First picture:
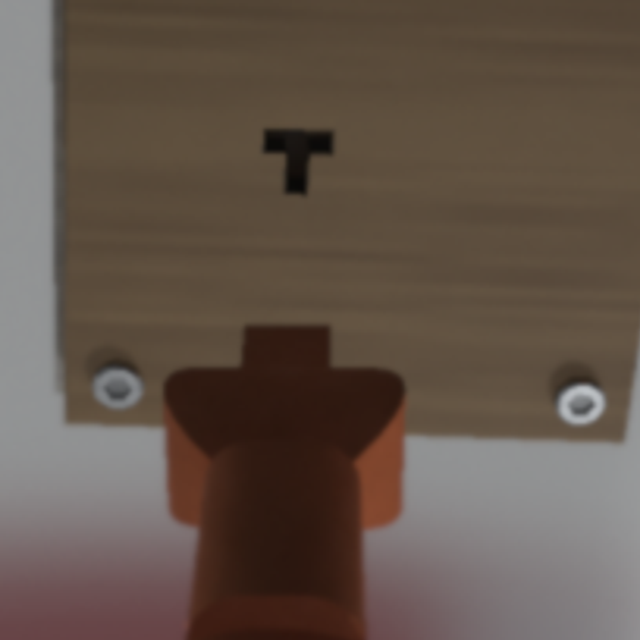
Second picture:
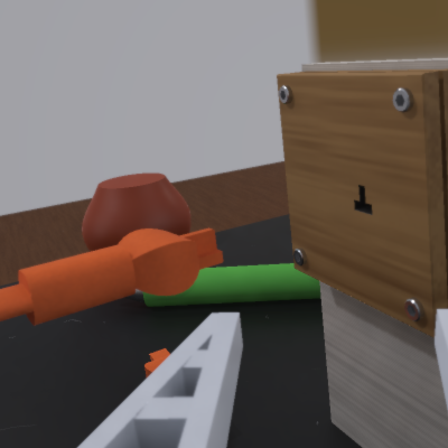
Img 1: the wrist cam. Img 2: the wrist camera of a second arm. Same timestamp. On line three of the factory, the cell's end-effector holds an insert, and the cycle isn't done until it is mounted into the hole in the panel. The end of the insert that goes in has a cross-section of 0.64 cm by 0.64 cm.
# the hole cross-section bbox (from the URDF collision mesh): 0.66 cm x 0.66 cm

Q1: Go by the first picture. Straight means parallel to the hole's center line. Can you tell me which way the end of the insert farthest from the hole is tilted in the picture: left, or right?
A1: Left

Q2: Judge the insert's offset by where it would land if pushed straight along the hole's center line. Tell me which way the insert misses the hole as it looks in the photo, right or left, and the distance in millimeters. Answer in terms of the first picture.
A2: Left, 1.9 millimeters
